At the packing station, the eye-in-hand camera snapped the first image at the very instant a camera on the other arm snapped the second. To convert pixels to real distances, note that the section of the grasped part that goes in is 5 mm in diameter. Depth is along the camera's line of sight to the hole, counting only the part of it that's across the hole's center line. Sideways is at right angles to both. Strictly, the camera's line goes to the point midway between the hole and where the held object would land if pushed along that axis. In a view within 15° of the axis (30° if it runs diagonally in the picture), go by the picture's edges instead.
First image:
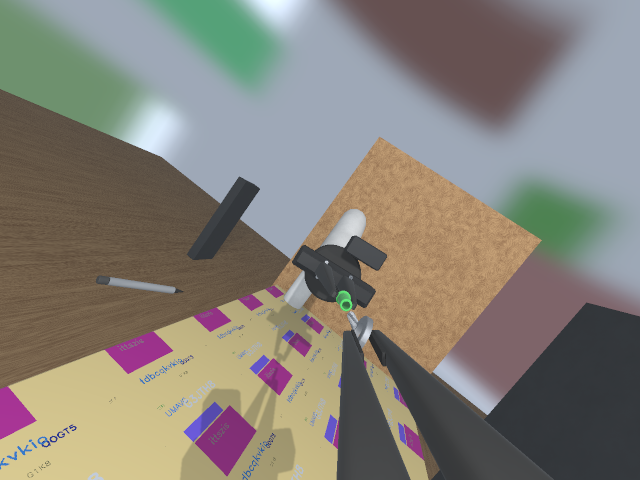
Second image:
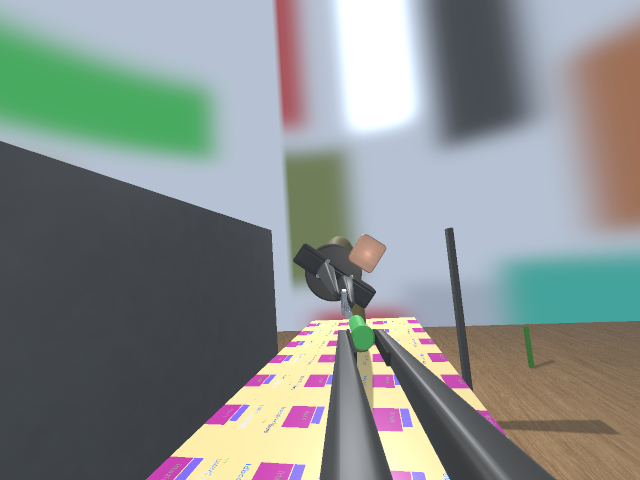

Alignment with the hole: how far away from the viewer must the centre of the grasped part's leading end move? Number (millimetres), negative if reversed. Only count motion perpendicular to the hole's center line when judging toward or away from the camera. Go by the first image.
-2.3
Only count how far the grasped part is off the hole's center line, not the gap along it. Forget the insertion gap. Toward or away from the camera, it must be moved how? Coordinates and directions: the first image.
Toward the camera
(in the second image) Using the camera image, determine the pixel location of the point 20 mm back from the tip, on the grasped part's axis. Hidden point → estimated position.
[345, 307]
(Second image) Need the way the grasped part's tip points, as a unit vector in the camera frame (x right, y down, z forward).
[0.00, 0.01, -1.00]
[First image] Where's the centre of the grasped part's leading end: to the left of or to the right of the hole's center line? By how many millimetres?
Right, 0.3 mm
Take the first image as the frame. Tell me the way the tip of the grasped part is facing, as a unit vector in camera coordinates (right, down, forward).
[-0.01, 0.01, 1.00]
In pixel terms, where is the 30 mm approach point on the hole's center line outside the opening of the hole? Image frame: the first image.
[351, 318]
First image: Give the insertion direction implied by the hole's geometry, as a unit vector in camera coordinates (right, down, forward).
[0.00, 0.00, 1.00]
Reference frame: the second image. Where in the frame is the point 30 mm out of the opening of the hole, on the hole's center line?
[350, 308]
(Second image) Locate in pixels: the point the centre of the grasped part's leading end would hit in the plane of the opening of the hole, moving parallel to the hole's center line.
[352, 324]
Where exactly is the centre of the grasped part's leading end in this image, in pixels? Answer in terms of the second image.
[349, 315]
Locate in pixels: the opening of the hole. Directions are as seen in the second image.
[356, 322]
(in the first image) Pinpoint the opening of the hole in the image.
[346, 305]
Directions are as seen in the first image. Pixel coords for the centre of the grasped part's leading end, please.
[350, 315]
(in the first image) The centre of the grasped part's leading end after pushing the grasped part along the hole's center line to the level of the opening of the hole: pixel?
[347, 308]
